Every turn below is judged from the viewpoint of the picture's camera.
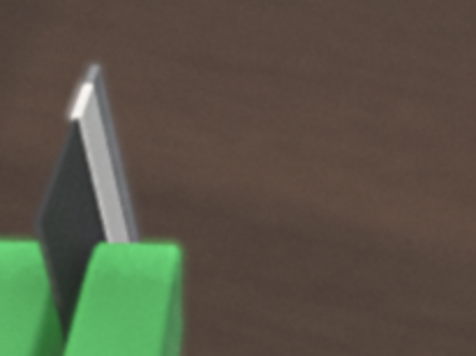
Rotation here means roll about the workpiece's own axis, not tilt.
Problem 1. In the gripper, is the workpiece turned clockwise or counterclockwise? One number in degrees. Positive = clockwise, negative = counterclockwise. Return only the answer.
-10
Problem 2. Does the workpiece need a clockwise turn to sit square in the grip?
Yes
